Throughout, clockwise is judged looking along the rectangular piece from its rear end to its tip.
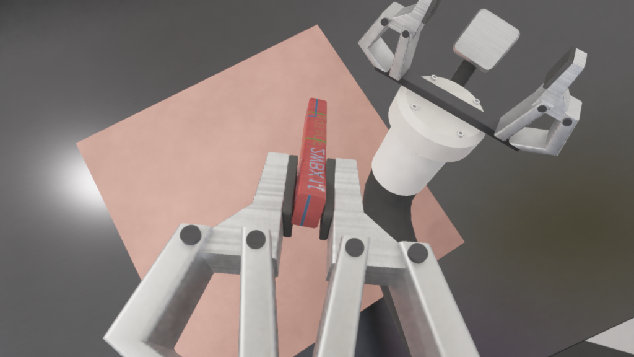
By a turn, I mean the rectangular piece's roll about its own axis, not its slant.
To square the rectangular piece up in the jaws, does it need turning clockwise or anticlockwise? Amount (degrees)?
Anticlockwise, 8°
